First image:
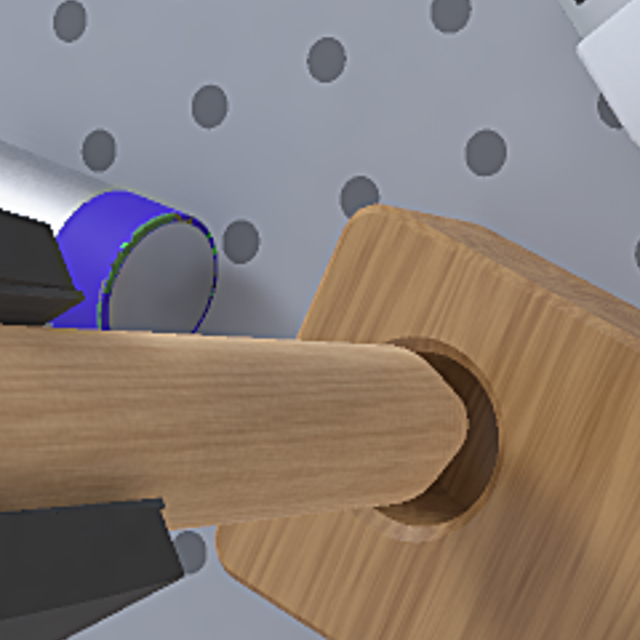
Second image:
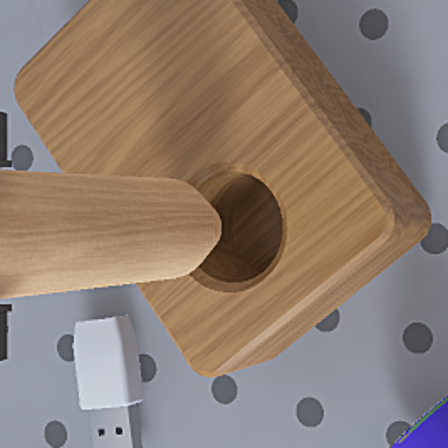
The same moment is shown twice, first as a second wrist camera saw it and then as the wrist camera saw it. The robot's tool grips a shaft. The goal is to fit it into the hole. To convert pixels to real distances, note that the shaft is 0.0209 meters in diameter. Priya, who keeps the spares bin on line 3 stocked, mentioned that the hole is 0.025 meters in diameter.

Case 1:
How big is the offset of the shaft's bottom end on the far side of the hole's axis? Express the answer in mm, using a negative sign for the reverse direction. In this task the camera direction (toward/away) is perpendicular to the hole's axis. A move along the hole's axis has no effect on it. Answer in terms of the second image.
5.4
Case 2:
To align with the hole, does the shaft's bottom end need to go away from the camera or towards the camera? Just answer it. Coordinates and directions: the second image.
Towards
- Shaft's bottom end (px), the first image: (432,423)
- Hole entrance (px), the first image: (413,439)
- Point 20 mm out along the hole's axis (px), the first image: (332,443)
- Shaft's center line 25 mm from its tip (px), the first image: (329,426)
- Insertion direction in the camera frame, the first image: [0.34, 0.00, 0.94]
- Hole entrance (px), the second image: (227,227)
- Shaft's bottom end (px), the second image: (199,227)
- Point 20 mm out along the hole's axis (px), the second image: (179,228)
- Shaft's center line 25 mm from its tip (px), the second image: (134,229)
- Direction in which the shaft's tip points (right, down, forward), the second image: [0.34, 0.00, 0.94]
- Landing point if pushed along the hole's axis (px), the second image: (206,227)
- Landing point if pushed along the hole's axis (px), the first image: (443,423)
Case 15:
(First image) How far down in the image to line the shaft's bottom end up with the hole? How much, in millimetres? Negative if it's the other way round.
2.1
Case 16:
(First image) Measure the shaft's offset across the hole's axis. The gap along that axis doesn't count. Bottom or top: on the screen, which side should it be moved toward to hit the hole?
bottom
